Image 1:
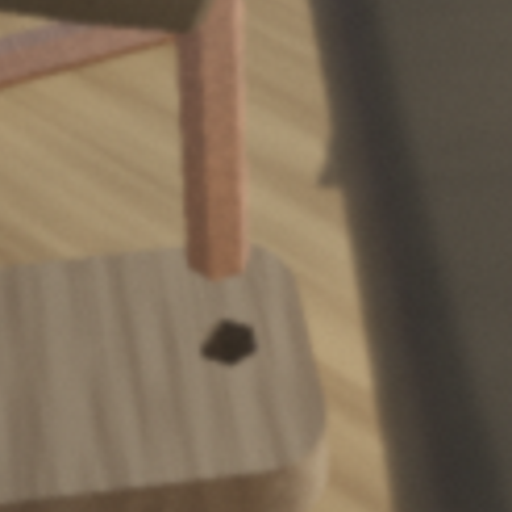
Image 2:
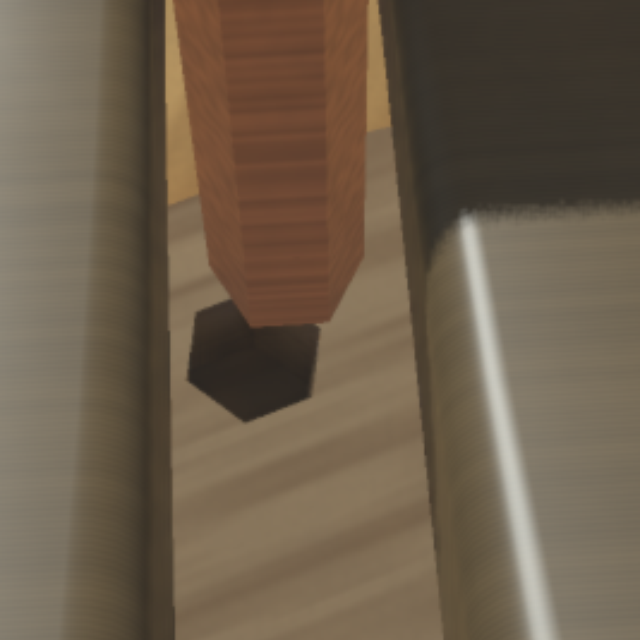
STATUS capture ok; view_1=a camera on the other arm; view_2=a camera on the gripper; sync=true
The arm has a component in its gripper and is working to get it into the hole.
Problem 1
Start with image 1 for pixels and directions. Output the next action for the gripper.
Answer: Swing the component's top 5 deg toward the viewer, pivoting on its lower end. Twist it 20 deg anticlockwise, as seen from its top. Move the component 0.11 cm to the right and 0.08 cm away from the viewer. Then slide it straight in.
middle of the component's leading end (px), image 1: (218, 263)
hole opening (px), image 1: (227, 342)
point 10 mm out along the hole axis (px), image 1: (226, 295)
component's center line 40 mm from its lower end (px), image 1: (209, 32)
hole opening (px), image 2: (253, 354)
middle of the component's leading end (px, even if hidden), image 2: (286, 264)
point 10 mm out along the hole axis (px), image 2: (262, 298)
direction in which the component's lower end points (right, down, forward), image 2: [0.03, 0.43, 0.90]
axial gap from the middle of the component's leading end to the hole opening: 1.76 cm
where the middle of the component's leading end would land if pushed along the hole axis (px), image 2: (269, 366)
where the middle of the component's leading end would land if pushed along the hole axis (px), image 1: (220, 345)
